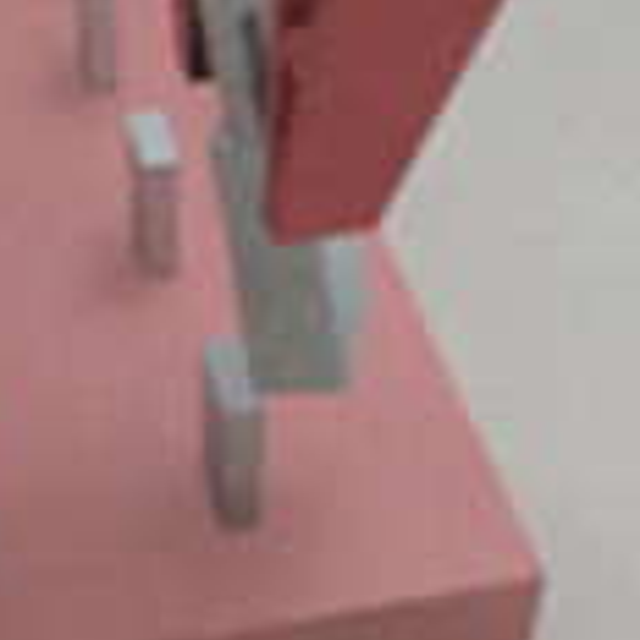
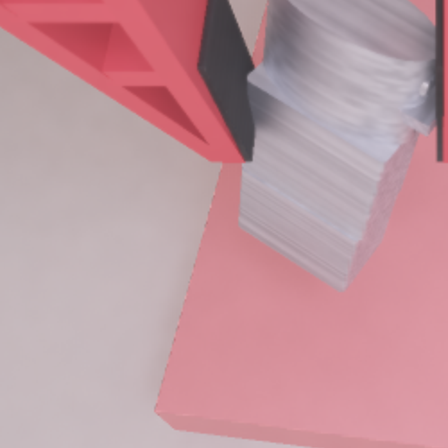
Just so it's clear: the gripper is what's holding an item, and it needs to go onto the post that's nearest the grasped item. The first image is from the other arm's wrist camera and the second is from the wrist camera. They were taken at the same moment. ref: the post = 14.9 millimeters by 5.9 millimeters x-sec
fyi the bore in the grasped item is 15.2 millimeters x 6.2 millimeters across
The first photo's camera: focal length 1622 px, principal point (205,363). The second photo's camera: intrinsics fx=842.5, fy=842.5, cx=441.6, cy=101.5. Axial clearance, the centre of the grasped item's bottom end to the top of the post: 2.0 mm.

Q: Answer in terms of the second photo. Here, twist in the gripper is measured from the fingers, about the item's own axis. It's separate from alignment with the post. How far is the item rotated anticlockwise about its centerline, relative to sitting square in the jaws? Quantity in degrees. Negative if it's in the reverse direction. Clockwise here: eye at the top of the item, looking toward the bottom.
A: -29
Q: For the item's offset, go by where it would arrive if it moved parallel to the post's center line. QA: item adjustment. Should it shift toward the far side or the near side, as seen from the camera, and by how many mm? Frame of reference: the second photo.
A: Far side, 12 mm
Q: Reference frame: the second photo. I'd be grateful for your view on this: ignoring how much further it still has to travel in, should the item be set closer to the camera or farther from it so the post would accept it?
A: farther
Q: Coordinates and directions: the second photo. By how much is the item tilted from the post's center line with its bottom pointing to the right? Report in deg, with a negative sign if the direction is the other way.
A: -10
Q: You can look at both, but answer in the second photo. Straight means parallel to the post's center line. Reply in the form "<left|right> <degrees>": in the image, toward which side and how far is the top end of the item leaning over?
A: right 10
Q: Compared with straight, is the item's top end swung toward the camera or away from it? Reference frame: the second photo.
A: The top end is swung away from the camera.
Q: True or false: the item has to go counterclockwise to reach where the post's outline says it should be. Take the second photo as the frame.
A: True.
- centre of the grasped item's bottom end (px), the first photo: (315,344)
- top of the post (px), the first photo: (232,373)
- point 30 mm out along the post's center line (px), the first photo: (236,203)
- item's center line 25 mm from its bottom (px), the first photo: (289,195)
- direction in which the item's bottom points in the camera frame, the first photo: [0.17, 0.78, 0.61]
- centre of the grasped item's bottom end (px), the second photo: (311,232)
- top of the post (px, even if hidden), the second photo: (317,175)
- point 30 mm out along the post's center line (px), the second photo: (306,91)
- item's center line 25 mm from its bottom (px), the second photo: (327,152)
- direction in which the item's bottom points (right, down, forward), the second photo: [-0.22, 0.61, 0.76]
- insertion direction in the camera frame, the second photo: [-0.07, 0.51, 0.86]
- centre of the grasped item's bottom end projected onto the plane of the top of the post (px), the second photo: (312,236)
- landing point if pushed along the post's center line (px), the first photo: (314,355)
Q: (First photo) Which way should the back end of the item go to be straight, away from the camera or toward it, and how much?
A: Toward the camera, 5 degrees.
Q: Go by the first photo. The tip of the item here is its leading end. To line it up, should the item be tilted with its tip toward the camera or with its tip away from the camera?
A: Tilt it 5° with its tip away from the camera.
